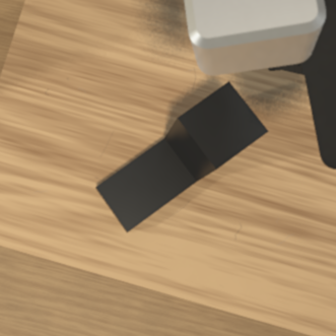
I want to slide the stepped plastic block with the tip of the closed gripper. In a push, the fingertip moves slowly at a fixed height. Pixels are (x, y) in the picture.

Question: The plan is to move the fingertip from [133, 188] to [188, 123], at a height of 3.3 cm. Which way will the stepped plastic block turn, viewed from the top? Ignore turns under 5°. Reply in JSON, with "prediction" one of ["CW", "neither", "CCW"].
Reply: {"prediction": "CW"}
